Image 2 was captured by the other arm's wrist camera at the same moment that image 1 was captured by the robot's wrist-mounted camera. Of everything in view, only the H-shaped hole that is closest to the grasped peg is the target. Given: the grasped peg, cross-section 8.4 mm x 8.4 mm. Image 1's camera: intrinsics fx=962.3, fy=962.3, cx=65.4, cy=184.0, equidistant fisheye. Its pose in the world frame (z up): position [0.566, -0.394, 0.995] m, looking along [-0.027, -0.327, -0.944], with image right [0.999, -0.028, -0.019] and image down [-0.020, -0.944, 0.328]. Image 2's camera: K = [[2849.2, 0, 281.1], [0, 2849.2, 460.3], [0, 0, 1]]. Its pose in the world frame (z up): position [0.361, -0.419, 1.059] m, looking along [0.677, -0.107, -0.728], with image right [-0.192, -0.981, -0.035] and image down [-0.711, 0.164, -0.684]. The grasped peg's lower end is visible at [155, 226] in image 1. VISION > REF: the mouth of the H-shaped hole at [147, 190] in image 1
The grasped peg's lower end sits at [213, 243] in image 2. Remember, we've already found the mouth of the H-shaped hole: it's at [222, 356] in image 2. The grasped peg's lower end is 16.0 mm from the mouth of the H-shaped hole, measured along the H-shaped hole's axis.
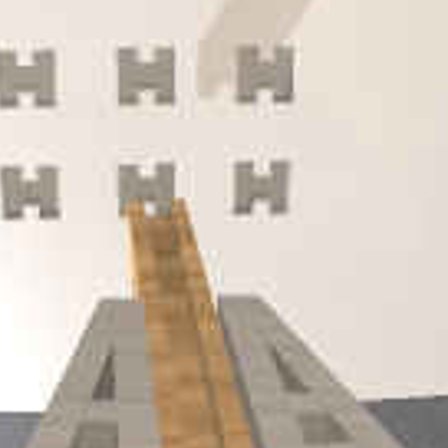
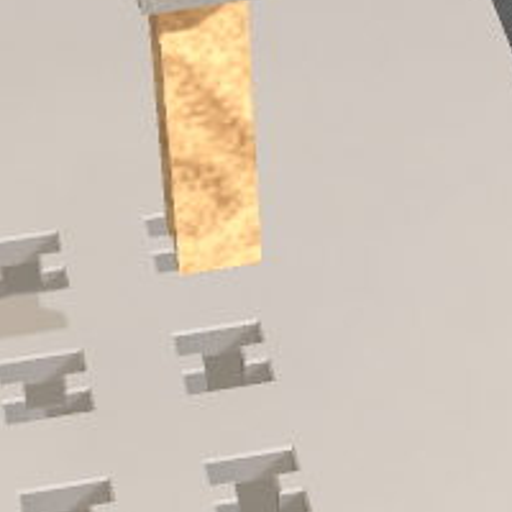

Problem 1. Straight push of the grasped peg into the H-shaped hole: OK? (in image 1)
Yes. It's lined up and straight, so slide it straight in.
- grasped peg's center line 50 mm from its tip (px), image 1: [189, 407]
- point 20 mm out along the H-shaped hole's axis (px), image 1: [155, 237]
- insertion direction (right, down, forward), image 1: [0.02, -0.33, 0.94]
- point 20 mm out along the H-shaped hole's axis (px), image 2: [212, 215]
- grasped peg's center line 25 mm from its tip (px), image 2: [199, 50]
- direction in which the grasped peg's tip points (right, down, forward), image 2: [0.03, 0.69, 0.73]
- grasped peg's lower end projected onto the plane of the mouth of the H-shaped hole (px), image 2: [221, 354]
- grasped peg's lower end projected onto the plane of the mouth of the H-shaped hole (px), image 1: [149, 190]
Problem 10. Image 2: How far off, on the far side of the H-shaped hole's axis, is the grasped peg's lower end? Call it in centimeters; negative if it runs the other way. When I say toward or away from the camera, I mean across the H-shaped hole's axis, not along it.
+0.03
